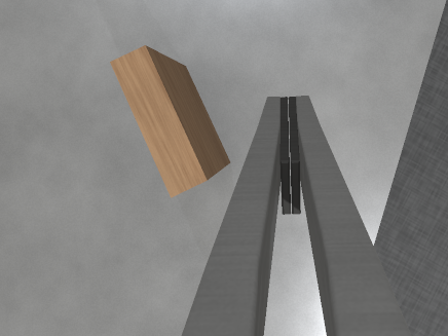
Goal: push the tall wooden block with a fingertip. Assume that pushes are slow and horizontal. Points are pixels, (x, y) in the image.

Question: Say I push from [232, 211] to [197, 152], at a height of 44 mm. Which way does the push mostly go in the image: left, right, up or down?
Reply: up

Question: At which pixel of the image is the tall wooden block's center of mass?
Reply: [179, 120]

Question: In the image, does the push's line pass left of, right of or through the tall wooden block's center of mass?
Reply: Through it

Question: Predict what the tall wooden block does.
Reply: It slides along with almost no turn.
